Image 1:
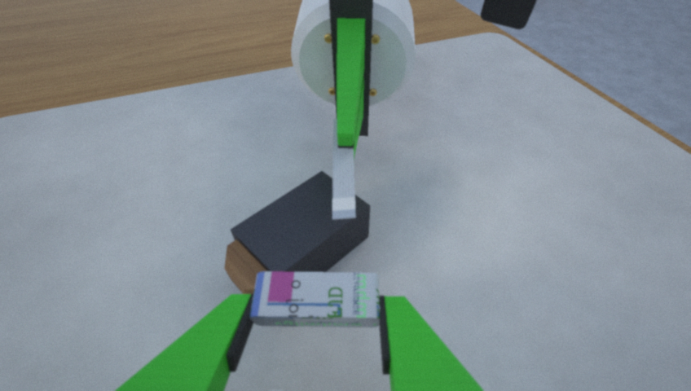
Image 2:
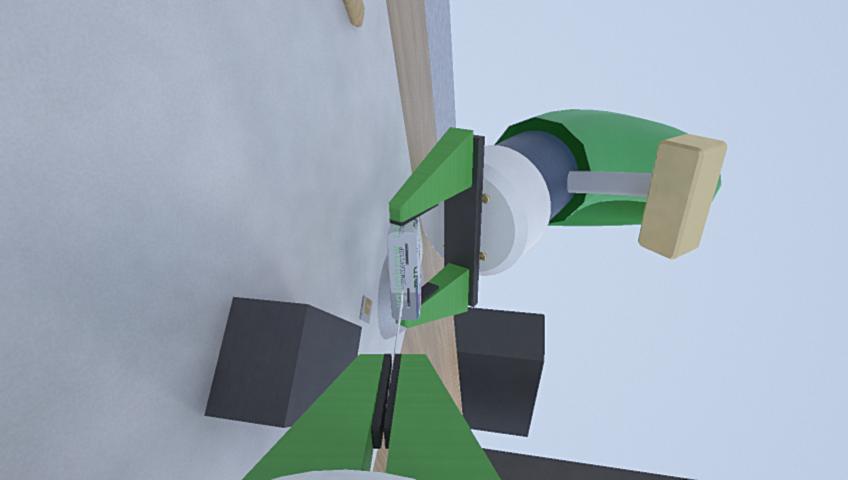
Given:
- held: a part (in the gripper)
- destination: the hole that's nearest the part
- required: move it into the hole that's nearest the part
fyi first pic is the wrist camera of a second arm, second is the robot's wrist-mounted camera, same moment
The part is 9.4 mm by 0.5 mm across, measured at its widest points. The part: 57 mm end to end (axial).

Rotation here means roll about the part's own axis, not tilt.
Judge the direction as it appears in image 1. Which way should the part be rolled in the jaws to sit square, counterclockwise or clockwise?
clockwise
